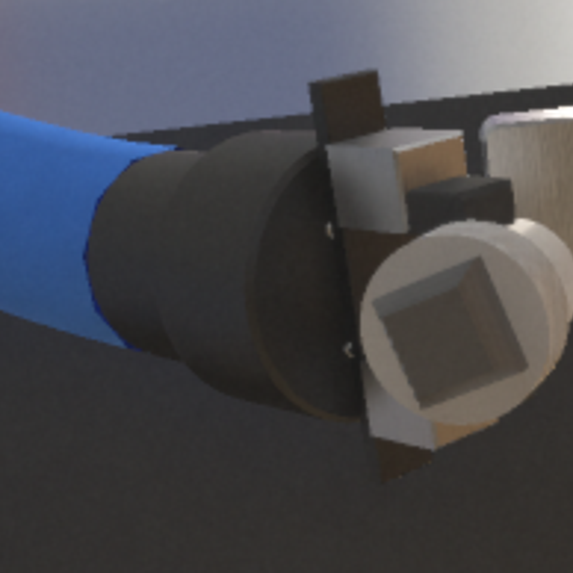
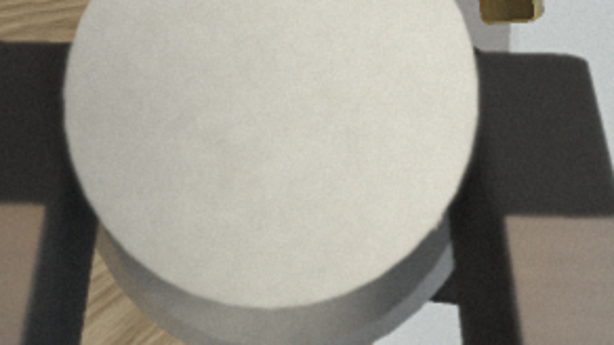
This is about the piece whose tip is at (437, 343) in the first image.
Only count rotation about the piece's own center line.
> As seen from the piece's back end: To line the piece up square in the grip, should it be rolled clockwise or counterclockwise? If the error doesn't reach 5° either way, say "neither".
counterclockwise

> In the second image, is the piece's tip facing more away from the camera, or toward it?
away

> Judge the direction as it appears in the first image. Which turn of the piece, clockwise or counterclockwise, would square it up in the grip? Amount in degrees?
clockwise, 18.6°

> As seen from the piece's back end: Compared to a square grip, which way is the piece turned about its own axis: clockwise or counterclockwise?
clockwise
